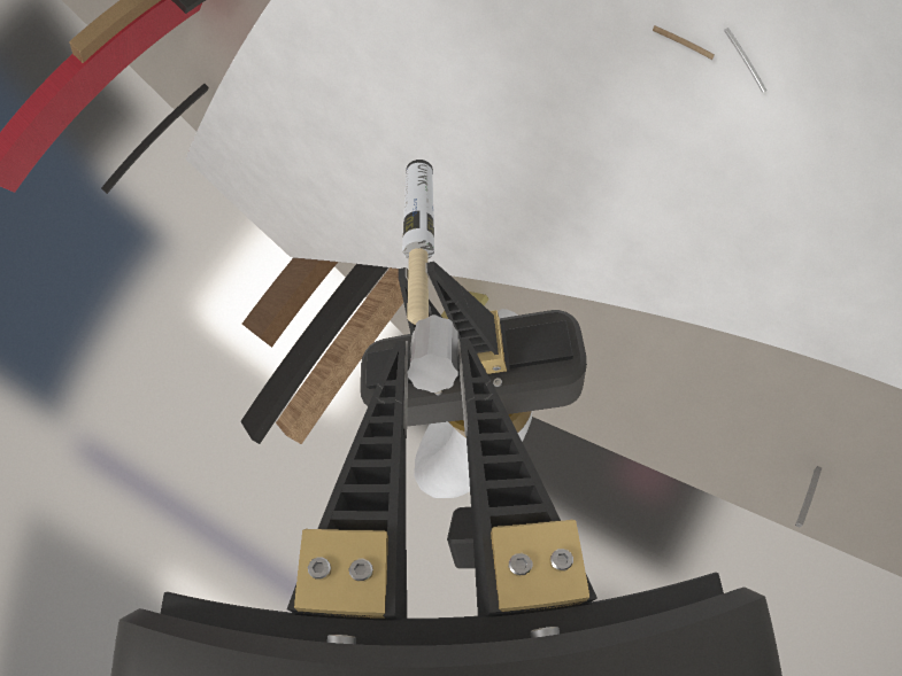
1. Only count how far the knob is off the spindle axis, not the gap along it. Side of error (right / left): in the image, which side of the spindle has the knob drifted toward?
Right
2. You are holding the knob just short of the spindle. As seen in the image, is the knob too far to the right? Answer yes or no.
Yes
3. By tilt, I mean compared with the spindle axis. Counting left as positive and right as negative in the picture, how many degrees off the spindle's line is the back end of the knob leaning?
4.0°
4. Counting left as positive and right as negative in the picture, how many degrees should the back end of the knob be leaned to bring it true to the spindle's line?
-4.0°
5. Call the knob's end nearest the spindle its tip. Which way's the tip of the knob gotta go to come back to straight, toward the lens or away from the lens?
Toward
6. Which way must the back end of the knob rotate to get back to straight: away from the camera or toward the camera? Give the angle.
Away from the camera, 22.2°
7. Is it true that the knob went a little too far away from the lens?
No
